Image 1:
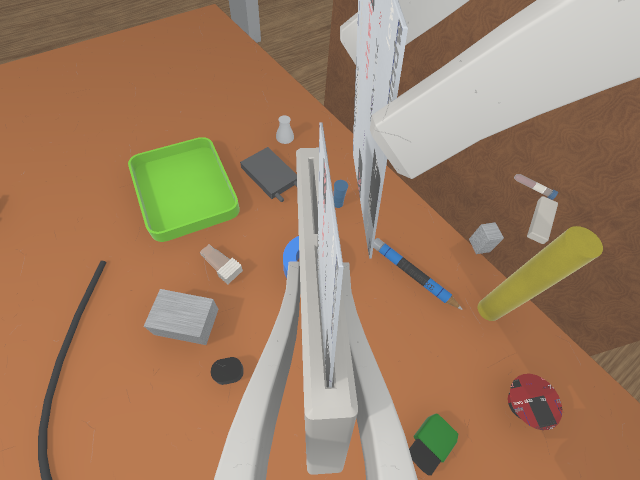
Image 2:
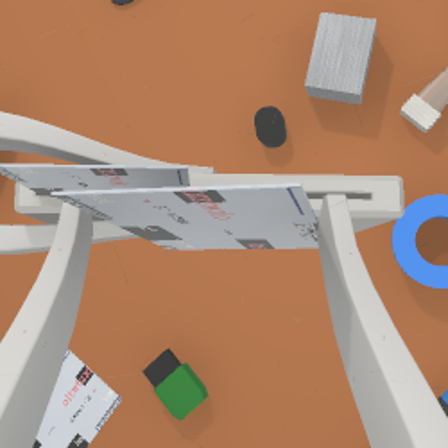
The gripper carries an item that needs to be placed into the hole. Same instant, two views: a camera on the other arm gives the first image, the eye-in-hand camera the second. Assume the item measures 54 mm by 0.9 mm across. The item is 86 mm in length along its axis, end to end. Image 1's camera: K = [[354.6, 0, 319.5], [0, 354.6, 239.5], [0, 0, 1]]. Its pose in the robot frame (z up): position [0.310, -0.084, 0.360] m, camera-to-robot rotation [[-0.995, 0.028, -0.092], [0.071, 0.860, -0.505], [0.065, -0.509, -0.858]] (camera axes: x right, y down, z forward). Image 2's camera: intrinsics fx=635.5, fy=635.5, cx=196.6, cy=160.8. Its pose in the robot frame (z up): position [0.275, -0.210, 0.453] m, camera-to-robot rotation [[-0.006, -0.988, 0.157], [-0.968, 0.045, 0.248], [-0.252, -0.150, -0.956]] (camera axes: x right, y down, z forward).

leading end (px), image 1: (361, 200)
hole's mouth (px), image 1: (314, 190)
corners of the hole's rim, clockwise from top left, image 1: (309, 158), (313, 157), (320, 232), (314, 232)
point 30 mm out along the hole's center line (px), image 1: (314, 130)
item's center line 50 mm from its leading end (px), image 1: (369, 100)
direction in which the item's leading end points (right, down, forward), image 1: [0.05, 0.50, 0.87]
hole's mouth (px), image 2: (292, 195)
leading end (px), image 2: (246, 247)
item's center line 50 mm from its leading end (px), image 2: (210, 220)
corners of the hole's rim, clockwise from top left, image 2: (213, 190), (371, 193), (371, 199), (213, 197)
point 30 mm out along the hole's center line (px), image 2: (305, 181)
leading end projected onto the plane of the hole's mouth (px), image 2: (244, 248)
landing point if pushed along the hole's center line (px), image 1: (359, 213)

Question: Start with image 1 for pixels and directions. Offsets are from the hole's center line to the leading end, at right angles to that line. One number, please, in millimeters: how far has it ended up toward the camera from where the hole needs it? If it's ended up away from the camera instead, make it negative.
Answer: +13.8 mm

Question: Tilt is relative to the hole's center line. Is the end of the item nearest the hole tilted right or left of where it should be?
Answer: right

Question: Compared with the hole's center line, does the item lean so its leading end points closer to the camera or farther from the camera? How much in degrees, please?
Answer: farther, 15°

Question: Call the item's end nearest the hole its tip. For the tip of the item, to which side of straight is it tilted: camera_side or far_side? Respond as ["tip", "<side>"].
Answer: ["tip", "far_side"]

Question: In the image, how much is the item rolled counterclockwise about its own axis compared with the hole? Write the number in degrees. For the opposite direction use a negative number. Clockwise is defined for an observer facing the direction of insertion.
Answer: 0

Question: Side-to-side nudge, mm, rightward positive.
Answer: -20.9 mm

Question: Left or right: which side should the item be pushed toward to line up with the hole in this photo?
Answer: left

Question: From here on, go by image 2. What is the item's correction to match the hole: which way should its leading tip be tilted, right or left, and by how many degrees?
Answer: Left, 14 degrees

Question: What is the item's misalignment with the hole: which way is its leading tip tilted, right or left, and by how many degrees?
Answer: Right, 14 degrees

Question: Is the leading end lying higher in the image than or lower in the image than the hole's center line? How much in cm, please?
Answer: lower, 1.86 cm

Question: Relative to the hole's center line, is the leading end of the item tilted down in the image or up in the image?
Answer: down

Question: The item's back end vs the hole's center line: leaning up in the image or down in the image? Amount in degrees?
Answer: up, 5°
